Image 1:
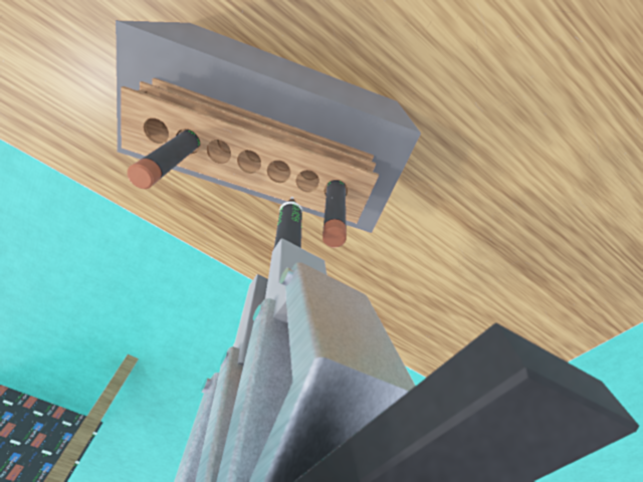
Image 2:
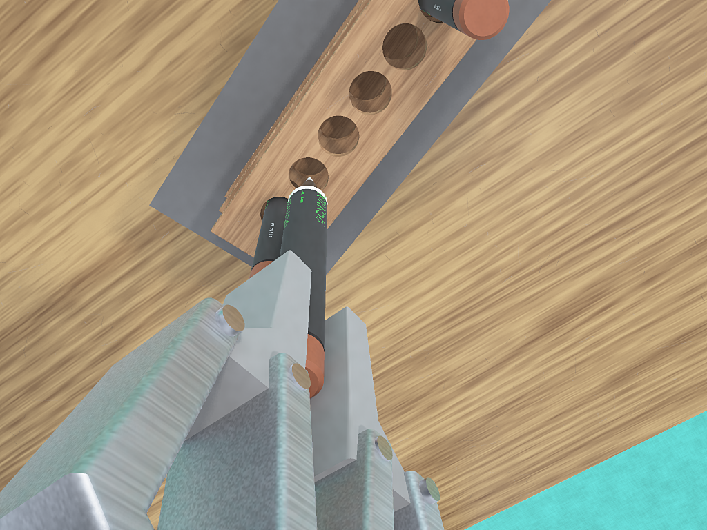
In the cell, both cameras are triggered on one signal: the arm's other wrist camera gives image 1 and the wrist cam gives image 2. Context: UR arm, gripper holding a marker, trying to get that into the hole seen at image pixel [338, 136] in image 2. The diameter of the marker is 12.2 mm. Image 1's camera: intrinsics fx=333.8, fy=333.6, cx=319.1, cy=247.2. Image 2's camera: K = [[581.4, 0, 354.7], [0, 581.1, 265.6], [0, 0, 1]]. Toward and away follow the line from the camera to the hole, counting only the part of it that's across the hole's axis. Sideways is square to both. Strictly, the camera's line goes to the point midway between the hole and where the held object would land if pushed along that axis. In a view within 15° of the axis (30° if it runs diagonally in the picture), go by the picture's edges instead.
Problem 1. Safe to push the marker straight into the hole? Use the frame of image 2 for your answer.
Not yet. Tilt the marker's tail end 5 degrees toward the viewer, pivoting on its leading end. Move the marker 10.1 mm to the right and 8.2 mm toward the viewer. Then guide it straight in.
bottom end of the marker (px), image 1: (292, 197)
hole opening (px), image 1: (278, 171)
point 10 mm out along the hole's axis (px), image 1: (276, 177)
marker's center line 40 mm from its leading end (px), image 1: (289, 232)
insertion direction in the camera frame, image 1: [0.05, -0.55, 0.83]
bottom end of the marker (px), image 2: (309, 179)
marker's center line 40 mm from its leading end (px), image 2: (304, 239)
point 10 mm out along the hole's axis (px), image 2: (339, 144)
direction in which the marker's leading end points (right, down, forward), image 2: [-0.03, -0.54, 0.84]
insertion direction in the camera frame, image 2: [-0.05, -0.47, 0.88]
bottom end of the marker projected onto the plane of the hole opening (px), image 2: (310, 158)
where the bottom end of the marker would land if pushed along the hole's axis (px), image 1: (296, 182)
